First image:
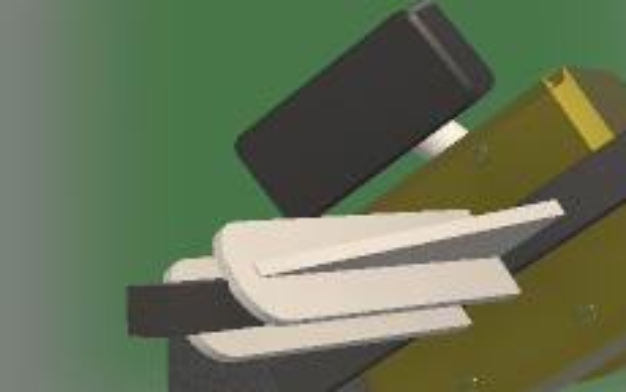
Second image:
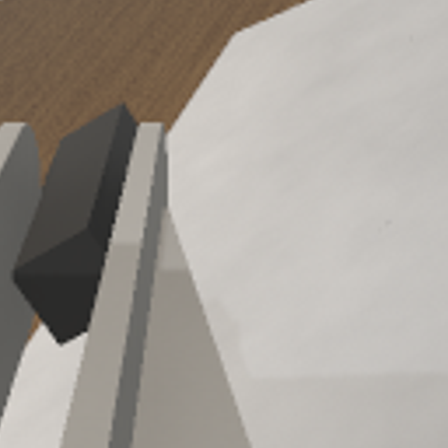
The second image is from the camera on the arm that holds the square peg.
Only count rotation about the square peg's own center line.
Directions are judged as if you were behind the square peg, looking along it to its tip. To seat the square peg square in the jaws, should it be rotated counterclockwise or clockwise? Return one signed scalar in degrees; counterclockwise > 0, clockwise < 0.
-31
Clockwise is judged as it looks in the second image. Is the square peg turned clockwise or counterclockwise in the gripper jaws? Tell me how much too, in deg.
Counterclockwise, 31 degrees
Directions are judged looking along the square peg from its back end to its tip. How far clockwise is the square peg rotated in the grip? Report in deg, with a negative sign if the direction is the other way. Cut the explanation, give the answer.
-31
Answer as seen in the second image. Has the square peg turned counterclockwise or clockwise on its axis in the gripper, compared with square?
Counterclockwise
